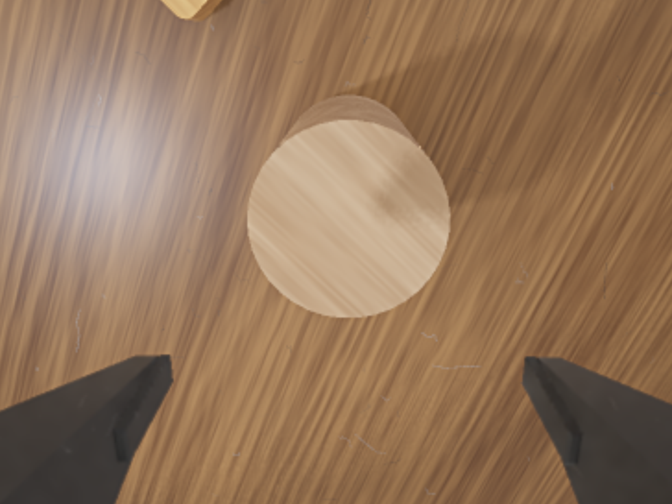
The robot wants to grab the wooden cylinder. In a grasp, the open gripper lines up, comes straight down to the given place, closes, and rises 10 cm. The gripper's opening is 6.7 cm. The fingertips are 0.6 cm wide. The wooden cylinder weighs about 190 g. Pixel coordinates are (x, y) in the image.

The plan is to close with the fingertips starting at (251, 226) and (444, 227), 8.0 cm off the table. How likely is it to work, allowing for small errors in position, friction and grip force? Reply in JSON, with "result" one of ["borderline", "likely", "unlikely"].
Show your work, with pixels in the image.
Way in: clear.
The fingers overlap it by 3.1 cm from their tips.
Width at the pads: 5.7 cm
Once gripped, the pads press on it about 10° from head-on.
Weight: about 190 g
Center of mass: (348, 187), 0.9 cm horizontally from the middle of where it's gripped
The pads can hold that.
Answer: {"result": "likely"}
